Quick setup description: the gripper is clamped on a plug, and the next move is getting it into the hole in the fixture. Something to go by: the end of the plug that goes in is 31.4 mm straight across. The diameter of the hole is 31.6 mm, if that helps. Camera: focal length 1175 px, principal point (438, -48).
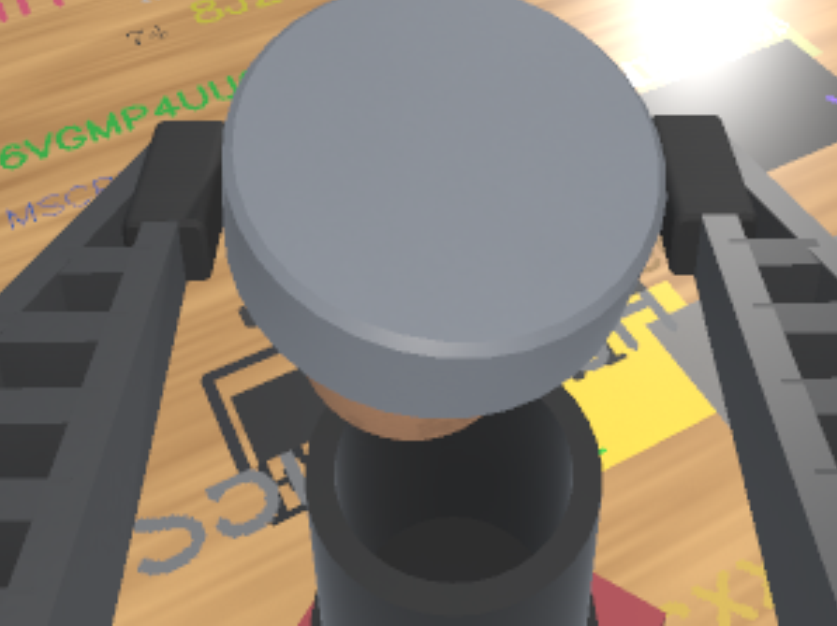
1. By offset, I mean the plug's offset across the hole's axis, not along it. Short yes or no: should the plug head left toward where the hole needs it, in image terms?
No
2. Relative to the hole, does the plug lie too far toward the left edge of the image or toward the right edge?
It lies too far toward the left edge.
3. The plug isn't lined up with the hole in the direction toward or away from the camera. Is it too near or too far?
Too far
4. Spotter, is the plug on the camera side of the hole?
No
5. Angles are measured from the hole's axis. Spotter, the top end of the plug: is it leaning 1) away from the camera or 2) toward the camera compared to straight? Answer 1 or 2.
2
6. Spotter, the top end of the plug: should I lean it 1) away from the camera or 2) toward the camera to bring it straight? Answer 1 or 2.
1
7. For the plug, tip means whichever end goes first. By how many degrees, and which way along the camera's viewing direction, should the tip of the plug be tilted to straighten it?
12° toward the camera
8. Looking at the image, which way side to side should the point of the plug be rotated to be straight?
Right
